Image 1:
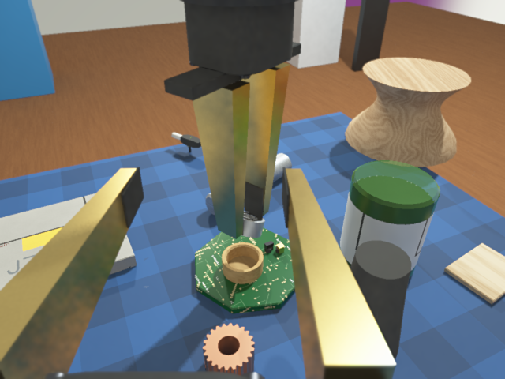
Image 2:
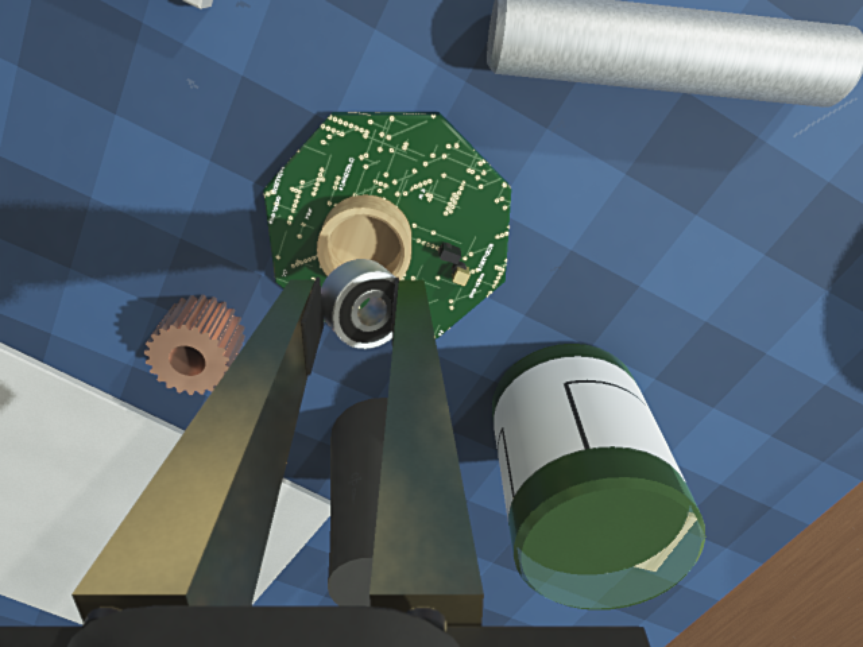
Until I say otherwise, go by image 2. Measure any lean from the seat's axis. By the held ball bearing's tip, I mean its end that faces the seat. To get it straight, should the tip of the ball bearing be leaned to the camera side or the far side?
Lean it 10° to the camera side.
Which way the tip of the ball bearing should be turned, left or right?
It should be turned to the right.
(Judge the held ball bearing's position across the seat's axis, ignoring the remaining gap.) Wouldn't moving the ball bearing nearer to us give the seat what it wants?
Yes
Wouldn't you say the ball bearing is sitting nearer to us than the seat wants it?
No
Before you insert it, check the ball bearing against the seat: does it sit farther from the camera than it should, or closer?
Farther
